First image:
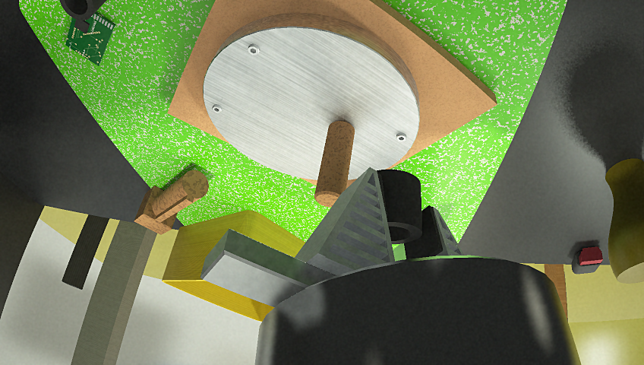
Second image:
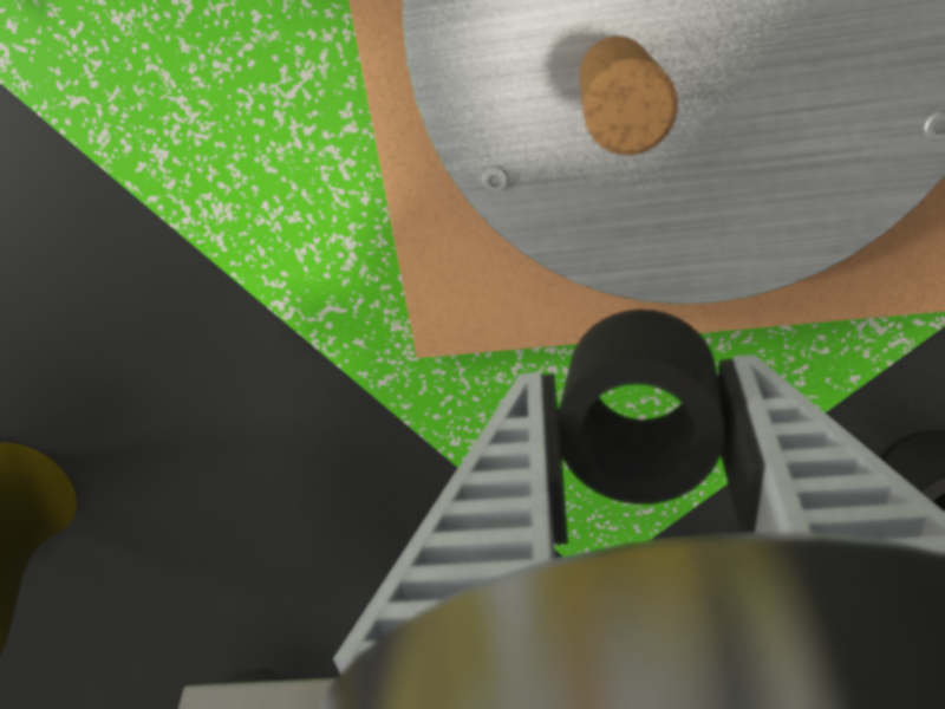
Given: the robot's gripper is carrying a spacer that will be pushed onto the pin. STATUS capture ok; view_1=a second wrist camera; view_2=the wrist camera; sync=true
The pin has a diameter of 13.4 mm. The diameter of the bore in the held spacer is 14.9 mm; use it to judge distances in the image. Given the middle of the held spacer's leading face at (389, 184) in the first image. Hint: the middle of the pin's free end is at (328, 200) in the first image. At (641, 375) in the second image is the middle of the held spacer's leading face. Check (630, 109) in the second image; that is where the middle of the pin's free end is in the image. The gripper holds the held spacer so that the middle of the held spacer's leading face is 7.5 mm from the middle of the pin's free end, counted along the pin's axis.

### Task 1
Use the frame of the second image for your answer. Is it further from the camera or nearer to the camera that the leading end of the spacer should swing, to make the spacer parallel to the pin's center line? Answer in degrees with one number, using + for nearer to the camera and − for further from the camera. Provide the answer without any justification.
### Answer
2.6

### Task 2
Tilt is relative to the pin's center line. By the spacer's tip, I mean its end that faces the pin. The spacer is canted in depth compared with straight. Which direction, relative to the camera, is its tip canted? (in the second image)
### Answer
Away from the camera

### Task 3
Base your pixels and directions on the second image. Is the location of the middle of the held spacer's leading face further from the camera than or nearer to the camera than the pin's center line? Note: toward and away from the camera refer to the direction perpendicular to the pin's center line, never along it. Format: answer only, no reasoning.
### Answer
further

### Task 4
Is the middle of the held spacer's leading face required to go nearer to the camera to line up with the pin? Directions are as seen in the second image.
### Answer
yes

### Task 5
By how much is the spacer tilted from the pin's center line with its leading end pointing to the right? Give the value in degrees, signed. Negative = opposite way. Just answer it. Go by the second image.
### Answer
5.8
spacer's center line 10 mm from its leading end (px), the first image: (389, 210)
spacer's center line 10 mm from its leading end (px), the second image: (639, 406)
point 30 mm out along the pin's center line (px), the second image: (650, 153)
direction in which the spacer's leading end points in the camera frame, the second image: [0.21, -0.41, 0.89]
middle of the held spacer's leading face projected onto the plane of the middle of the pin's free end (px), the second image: (637, 355)
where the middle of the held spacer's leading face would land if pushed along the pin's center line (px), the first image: (390, 167)
